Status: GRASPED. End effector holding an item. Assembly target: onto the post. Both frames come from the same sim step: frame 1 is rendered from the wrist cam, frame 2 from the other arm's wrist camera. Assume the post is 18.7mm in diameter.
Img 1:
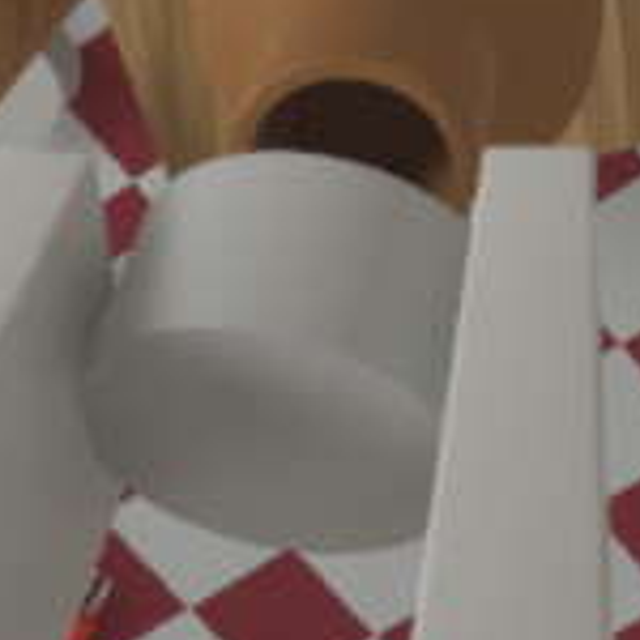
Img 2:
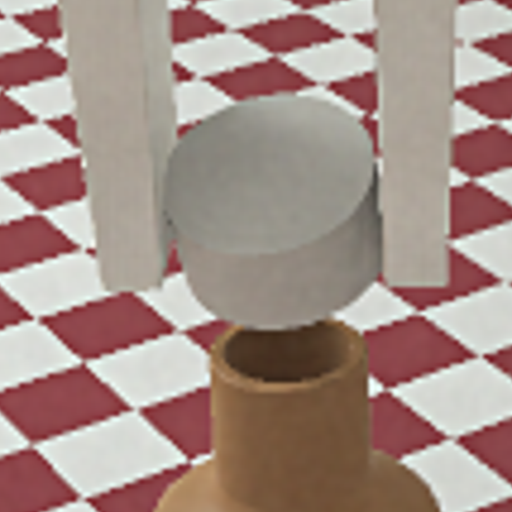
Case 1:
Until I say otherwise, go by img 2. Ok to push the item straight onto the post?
Not yet. Swing the item's back end 8° to the right and 20° further from the camera, pivoting on its leading end. Then push it straight on.

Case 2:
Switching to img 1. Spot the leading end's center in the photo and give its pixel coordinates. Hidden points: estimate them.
[323, 269]

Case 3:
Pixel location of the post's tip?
[350, 171]

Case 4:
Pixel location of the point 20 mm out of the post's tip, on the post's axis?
[296, 336]

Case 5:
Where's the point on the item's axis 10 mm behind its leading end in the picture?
[282, 405]

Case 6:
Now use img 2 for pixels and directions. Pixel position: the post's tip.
[287, 349]

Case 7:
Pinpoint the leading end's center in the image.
[287, 248]

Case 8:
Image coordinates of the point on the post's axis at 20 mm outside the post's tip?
[280, 194]

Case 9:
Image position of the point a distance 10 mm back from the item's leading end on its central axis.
[271, 189]

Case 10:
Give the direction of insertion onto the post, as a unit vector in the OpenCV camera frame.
[0.03, 0.94, 0.33]

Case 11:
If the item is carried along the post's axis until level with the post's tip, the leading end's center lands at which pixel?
[291, 348]

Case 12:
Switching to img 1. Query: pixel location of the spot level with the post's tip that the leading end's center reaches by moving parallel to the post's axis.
[355, 168]

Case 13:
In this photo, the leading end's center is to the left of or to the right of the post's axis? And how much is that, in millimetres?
0 mm
